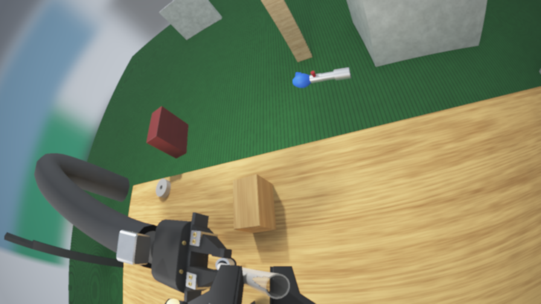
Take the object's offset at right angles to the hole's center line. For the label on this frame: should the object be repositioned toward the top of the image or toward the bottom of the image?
Top
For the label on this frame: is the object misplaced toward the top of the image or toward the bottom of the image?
Bottom
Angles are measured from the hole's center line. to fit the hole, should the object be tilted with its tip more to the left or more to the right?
right
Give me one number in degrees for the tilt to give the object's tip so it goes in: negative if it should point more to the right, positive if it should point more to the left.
-18.2°
